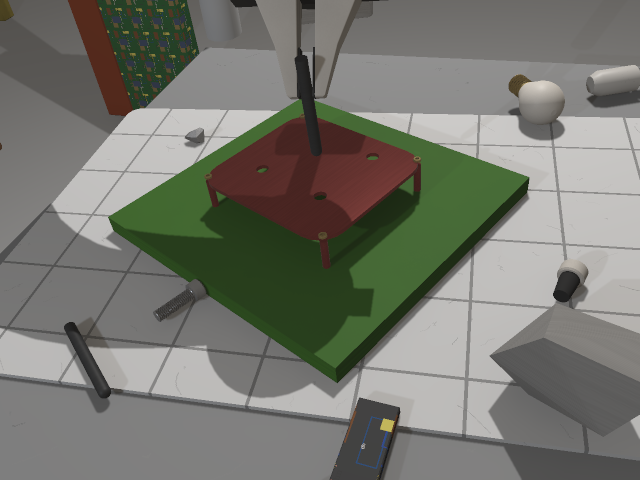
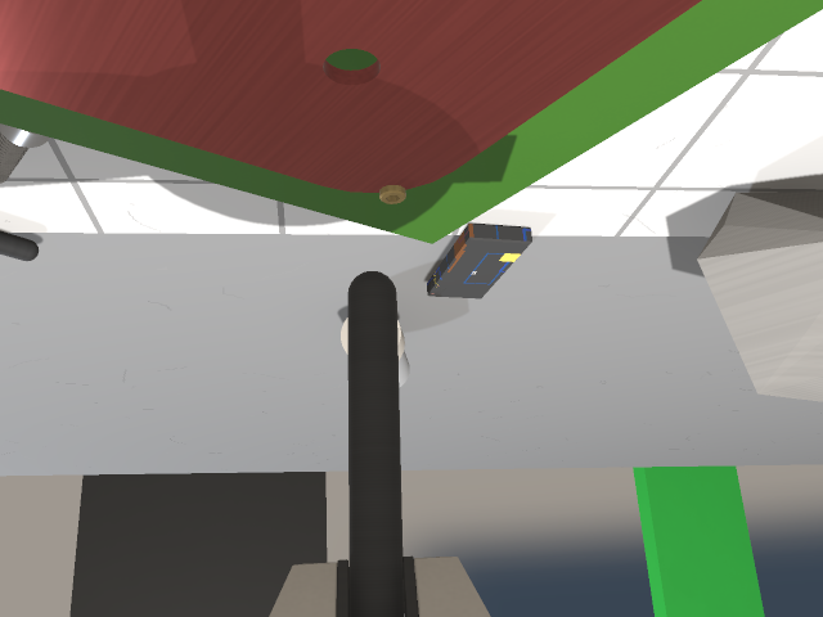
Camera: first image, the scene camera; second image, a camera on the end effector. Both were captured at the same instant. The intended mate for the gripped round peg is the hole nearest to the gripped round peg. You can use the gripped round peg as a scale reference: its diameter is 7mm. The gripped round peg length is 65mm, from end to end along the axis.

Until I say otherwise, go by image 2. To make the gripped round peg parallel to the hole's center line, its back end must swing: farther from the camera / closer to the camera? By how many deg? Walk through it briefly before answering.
If it were straight, the gripped round peg would be seen about 67° from end-on
It's seen about 72° from end-on
Its back end leans 72 - 67 = 5° farther from the camera, so its leading end points closer to the camera
Answer: Closer, 5°
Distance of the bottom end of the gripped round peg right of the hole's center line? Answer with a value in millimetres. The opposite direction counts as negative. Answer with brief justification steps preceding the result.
Leading end at (371, 272), hole at (351, 67)
Gap along the axis ≈ 33.4 mm
Pushed straight in, it lands at (365, 79)
Its miss has a component of 12.7 px right
Scale that way ≈ 6.39 px/mm
Offset = 12.7 / 6.39 = 2.0 mm
Answer: 2.0
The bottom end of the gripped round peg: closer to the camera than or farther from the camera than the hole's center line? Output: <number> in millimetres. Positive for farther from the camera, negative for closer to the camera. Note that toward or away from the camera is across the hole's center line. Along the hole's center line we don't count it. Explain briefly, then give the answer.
Image 2: leading end at (371, 272), hole at (351, 67)
Image 1: leading end at (317, 154), hole at (320, 195)
Let g be the gap along the axis, d the offset away from image 2's camera, and s the offset to the right in image 2
s ≈ 2.0 mm
In image 2 it looks 28.3 mm out along the axis: 0.79 g + 0.61 d - 0.01 s = 28.3
In image 1 it looks 24.8 mm out along the axis: 0.8 g - 0.59 d - 0.13 s = 24.8
Solving: g = 33.5 mm, d = 3.0 mm
Answer: 3.0
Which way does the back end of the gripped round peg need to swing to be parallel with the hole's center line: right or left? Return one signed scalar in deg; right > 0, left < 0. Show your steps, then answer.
Leading end at (371, 272)
30 mm back along its center line: (375, 485)
If it were straight, that would be at (379, 482)
The difference has a component of 4.3 px left
At about 7.56 px/mm, that's 4.3 / 7.56 = 0.6 mm
Its back end leans asin(0.6 / 30) = 1° that way, so its leading end points right
Answer: 1
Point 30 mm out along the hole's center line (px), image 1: (315, 156)
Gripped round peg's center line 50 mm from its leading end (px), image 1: (305, 83)
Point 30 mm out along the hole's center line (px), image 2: (357, 242)
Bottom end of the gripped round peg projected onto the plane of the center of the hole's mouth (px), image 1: (322, 198)
